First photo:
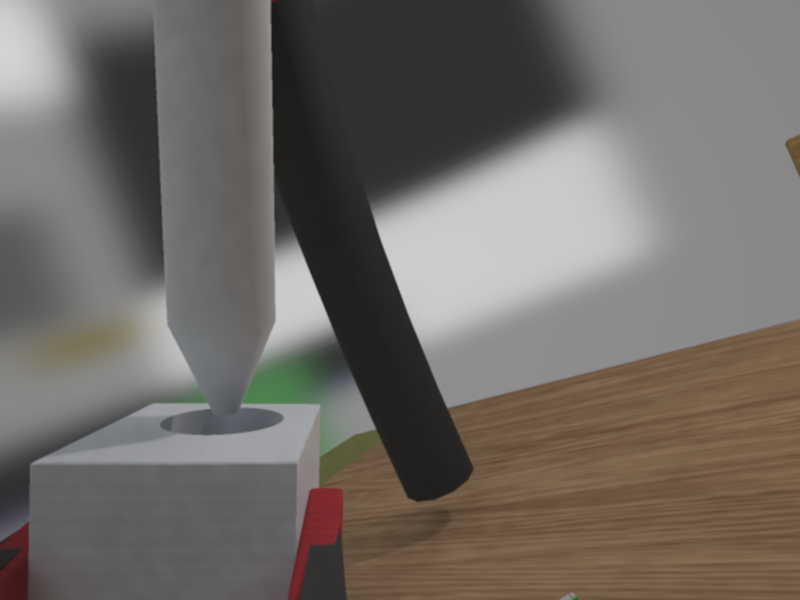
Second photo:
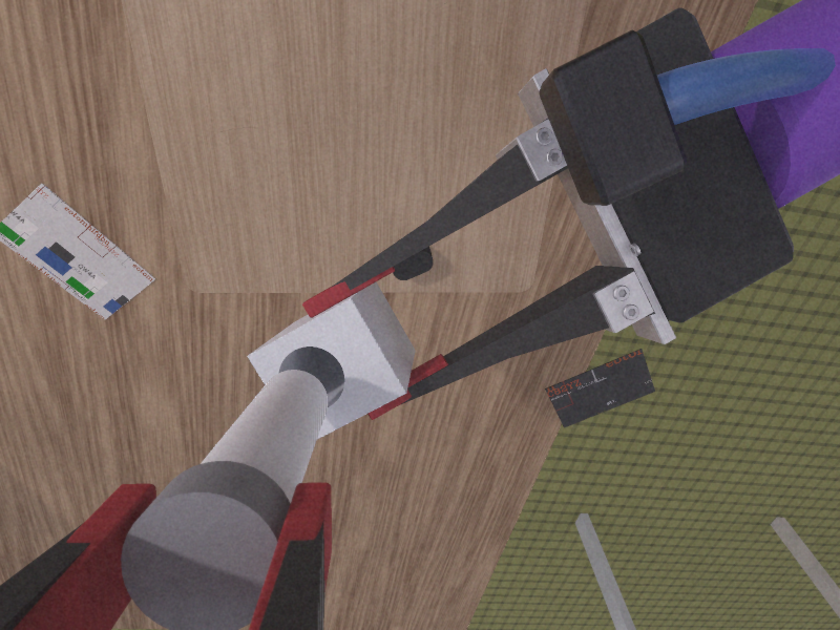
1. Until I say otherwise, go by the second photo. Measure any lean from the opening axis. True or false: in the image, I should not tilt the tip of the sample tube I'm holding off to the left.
True
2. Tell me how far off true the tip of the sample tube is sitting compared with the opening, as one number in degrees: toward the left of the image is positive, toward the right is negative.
6°
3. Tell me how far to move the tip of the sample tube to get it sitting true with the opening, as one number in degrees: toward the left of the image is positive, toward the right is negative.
-6°
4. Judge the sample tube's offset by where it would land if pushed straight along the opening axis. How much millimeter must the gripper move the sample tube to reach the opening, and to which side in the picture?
2 mm to the right
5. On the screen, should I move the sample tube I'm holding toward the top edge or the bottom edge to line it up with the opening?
top
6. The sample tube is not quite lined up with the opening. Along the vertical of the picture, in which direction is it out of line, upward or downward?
Downward
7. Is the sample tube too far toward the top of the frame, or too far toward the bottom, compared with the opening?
Too far toward the bottom
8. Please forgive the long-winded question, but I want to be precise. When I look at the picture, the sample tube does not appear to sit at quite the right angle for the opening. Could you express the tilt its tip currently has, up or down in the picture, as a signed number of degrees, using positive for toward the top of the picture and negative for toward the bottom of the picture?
-2°
